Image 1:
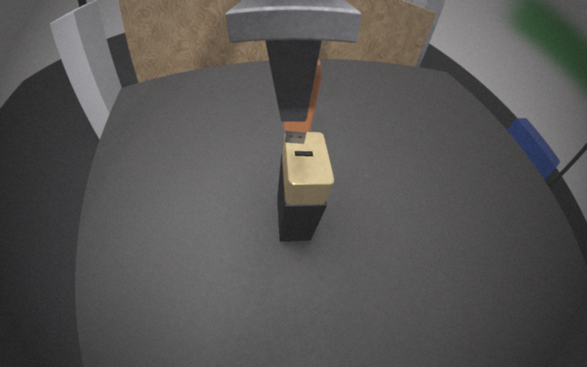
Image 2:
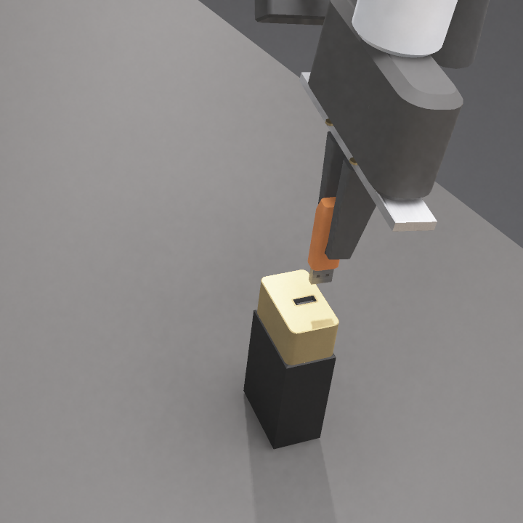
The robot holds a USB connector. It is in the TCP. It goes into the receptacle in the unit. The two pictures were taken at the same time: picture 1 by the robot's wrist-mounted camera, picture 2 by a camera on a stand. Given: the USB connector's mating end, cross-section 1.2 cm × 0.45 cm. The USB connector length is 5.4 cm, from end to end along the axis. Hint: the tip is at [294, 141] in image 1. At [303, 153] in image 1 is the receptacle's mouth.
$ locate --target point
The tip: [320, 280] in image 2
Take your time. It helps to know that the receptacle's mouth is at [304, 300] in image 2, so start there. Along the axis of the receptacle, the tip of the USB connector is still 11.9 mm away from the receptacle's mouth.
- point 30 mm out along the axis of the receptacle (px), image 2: [311, 258]
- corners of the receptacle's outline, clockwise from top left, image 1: [294, 150], [312, 151], [313, 156], [294, 156]
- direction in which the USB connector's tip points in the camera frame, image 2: [-0.10, 0.76, 0.64]
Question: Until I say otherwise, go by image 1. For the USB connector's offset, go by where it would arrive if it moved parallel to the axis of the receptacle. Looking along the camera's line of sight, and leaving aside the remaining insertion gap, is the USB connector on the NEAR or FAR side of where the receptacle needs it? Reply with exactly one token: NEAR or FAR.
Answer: NEAR
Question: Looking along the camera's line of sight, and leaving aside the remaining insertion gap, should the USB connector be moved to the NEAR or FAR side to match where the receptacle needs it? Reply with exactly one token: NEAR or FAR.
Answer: FAR
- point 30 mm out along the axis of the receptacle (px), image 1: [311, 118]
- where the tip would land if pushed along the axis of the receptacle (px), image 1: [292, 154]
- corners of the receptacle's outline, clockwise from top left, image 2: [292, 299], [313, 295], [317, 301], [296, 305]
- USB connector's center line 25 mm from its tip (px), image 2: [326, 245]
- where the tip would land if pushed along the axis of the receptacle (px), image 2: [317, 297]
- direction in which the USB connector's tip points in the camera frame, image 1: [-0.11, 0.58, 0.81]
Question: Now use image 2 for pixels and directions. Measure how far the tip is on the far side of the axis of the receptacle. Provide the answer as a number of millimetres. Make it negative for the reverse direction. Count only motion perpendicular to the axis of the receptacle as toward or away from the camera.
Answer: 4.4
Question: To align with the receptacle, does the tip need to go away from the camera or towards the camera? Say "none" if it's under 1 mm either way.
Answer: towards
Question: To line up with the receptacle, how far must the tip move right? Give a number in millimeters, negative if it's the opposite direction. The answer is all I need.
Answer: -6.3
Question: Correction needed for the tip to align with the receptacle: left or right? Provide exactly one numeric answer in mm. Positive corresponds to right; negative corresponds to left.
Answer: -6.3
